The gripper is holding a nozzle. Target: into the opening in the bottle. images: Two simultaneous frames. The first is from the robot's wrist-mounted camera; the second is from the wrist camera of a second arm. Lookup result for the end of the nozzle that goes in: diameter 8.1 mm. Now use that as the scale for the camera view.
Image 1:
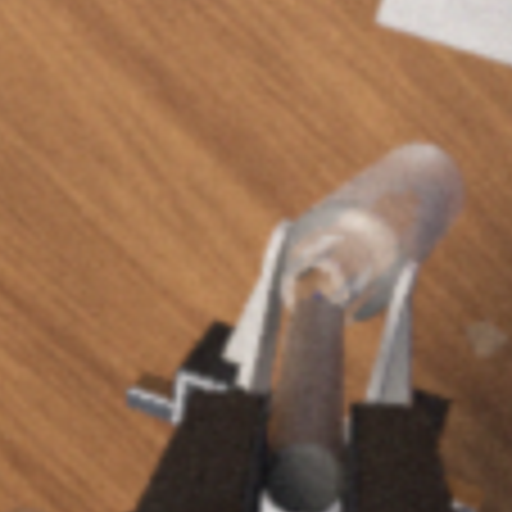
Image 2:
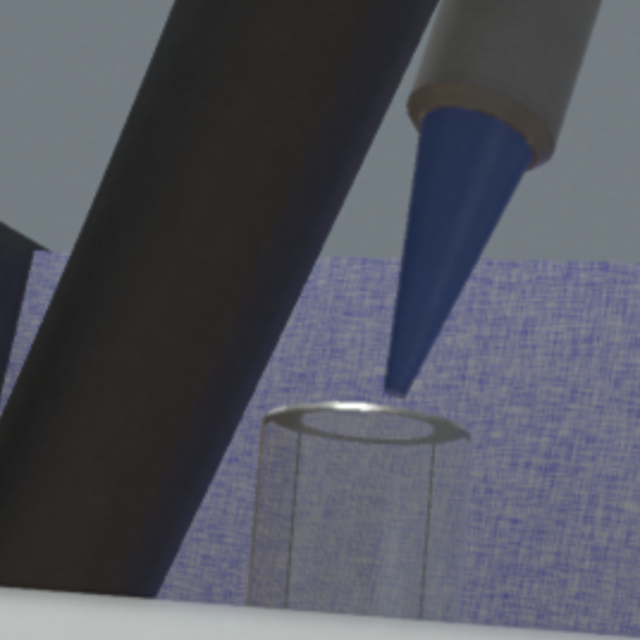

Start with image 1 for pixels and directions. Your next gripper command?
Tilt the nozzle's rear end 14° left, pivoting on its tip. Shift the nozzle 1.6 mm left. Then guide it straight in.
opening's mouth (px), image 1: [313, 290]
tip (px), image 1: [318, 295]
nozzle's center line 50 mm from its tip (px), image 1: [311, 378]
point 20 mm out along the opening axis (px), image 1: [286, 316]
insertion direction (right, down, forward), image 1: [0.27, -0.34, 0.90]
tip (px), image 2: [394, 393]
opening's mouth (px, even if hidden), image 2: [368, 425]
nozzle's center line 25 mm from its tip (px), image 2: [502, 60]
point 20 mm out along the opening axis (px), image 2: [390, 136]
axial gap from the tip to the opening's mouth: 2.3 mm
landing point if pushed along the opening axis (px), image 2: [391, 427]
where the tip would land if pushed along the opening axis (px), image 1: [321, 292]

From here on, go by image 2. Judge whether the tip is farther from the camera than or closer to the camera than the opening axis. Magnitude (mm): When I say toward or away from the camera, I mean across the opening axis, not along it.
farther, 0.1 mm
